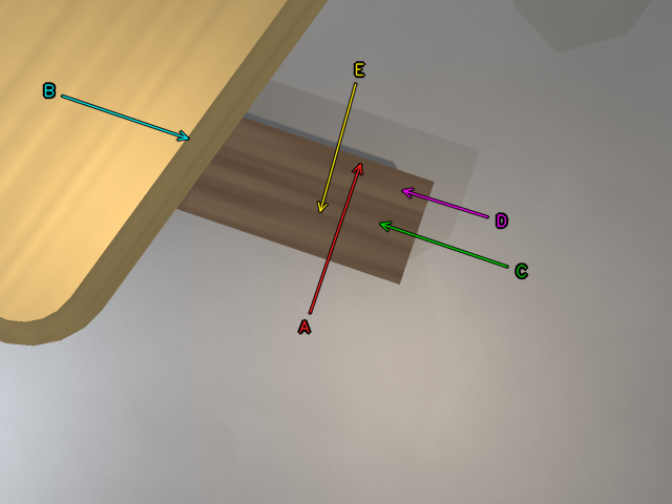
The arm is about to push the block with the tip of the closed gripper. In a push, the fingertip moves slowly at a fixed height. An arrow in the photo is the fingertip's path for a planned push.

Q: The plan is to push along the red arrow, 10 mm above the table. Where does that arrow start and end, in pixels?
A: From (310, 313) to (360, 164)

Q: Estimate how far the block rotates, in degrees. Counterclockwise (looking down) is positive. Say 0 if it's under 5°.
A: 51
